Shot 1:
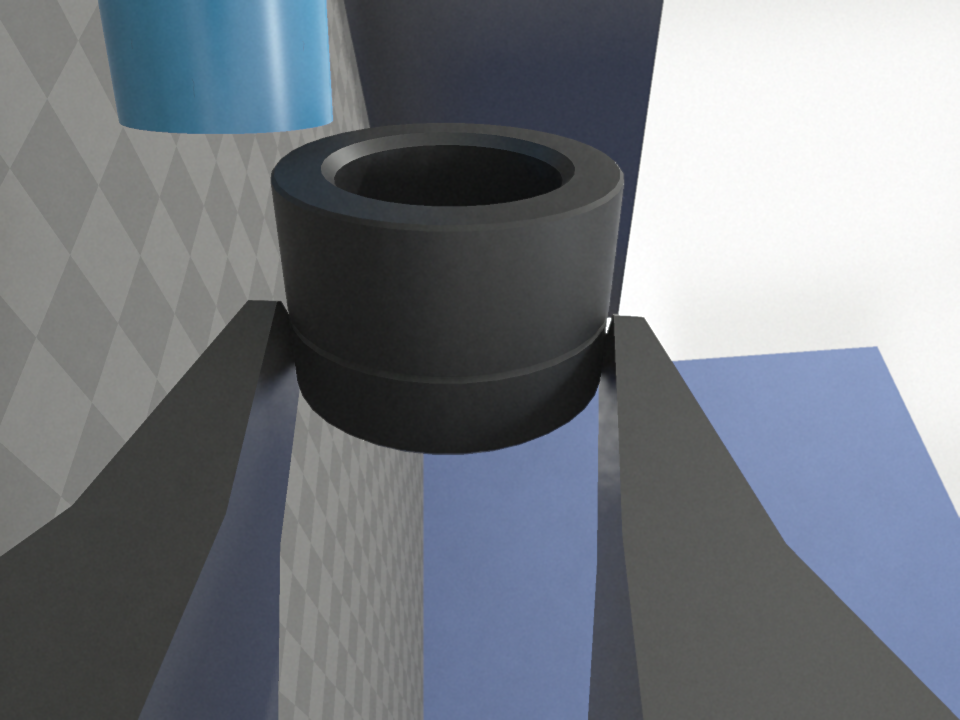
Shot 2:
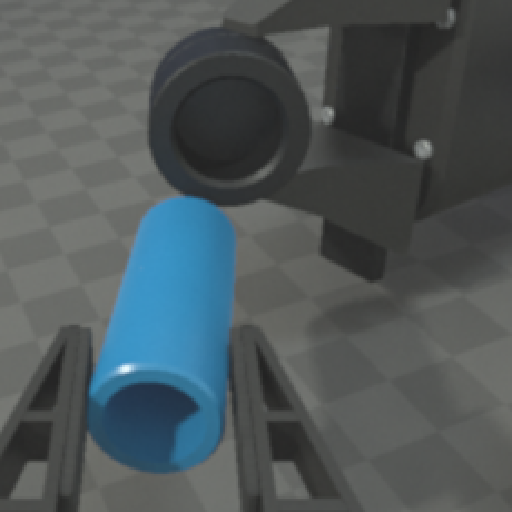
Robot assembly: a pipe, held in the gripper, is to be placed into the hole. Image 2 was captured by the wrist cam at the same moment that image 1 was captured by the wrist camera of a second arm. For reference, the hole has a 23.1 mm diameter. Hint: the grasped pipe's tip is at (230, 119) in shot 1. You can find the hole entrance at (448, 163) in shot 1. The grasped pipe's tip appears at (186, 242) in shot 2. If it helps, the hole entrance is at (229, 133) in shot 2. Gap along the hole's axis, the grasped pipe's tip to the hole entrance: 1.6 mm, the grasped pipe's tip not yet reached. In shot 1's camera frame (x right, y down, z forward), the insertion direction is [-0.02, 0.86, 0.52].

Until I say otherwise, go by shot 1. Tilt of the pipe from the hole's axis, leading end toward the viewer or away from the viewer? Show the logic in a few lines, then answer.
If it were straight, the pipe would be seen about 77° from end-on
It's seen about 83° from end-on
Its rear end leans 83 - 77 = 6° away from the viewer, so its leading end points toward the viewer
=> toward
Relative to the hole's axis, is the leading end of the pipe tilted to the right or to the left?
left
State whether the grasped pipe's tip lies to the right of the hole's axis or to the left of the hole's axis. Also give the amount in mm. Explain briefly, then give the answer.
Leading end at (230, 119), hole at (448, 163)
Gap along the axis ≈ 1.6 mm
Pushed straight in, it lands at (232, 133)
Its miss has a component of 212.7 px to the left
Scale that way ≈ 9.49 px/mm
Offset = 212.7 / 9.49 = 22.4 mm
=> 22.4 mm left
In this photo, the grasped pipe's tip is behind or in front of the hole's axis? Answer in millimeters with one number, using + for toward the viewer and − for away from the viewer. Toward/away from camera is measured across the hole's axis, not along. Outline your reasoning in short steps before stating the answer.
Shot 1: leading end at (230, 119), hole at (448, 163)
Shot 2: leading end at (186, 242), hole at (229, 133)
Let g be the gap along the axis, d the offset away from shot 1's camera, and s the offset to the right in shot 1
s ≈ -22.4 mm
In shot 1 it looks 4.7 mm out along the axis: 0.96 g + 0.28 d + 0.04 s = 4.7
In shot 2 it looks -14.5 mm across the axis (right is positive): -1.0 d - 0.02 s = -14.5
Solving: g = 1.5 mm, d = 14.9 mm
=> -14.9
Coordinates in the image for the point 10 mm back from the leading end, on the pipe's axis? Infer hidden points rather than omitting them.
(219, 21)
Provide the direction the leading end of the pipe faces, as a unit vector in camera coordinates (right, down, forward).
[-0.03, 0.91, 0.42]
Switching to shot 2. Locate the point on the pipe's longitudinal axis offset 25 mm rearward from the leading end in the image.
(175, 300)
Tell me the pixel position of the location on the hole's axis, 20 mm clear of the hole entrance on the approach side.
(237, 170)
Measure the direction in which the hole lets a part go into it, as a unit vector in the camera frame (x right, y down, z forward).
[0.00, -0.47, 0.88]
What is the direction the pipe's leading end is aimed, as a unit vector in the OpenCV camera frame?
[0.11, -0.47, 0.88]
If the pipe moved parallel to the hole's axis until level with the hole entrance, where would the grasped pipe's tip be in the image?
(186, 239)
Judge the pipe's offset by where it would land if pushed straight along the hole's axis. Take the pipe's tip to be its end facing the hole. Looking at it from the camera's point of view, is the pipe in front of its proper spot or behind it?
behind
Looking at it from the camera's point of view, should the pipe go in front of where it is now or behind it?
front
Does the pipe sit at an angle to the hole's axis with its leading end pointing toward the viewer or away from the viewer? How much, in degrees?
1° away
